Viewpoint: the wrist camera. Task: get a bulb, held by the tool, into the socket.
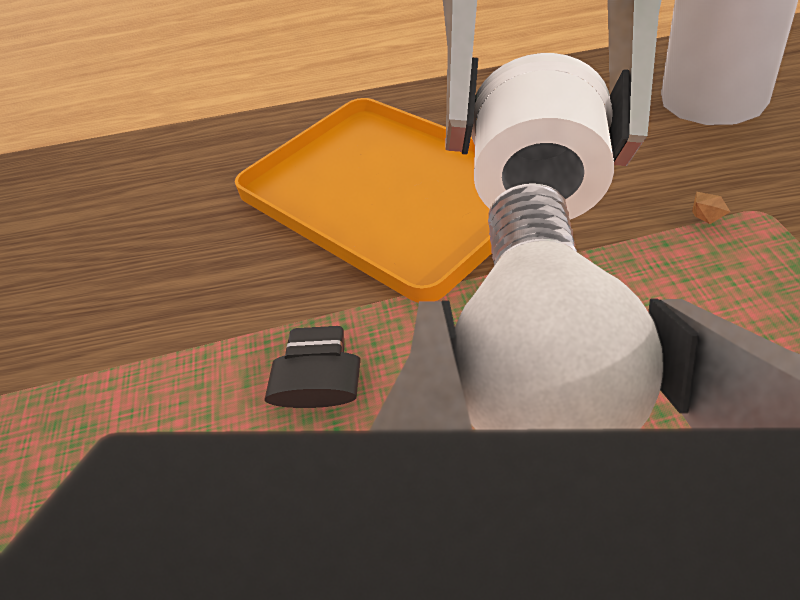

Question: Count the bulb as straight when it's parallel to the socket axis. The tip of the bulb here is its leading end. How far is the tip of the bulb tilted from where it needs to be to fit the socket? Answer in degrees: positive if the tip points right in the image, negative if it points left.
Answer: -6°
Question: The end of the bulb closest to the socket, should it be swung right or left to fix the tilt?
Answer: It should be swung right.
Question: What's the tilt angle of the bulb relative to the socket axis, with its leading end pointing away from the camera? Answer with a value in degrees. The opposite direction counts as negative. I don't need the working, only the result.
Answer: -2
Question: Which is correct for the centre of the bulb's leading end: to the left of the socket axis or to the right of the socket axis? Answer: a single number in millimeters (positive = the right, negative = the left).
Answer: -3.8
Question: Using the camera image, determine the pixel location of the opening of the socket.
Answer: [542, 175]
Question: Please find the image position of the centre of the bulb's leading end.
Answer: [526, 210]
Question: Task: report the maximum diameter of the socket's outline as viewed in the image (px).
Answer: 83
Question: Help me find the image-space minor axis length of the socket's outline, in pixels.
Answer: 62
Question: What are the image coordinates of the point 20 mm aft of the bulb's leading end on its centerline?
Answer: [538, 282]
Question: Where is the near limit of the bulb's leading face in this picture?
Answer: [525, 184]
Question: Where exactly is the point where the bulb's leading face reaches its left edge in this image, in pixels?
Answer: [490, 215]
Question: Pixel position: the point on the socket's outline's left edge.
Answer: [501, 178]
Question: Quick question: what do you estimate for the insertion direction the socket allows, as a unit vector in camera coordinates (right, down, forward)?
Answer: [0.10, -0.77, 0.63]
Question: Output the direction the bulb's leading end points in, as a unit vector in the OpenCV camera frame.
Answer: [0.00, -0.78, 0.63]
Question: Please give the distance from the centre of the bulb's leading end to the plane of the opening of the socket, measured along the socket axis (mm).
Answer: 12.0
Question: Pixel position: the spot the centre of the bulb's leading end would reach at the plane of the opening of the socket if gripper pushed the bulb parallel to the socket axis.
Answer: [525, 174]
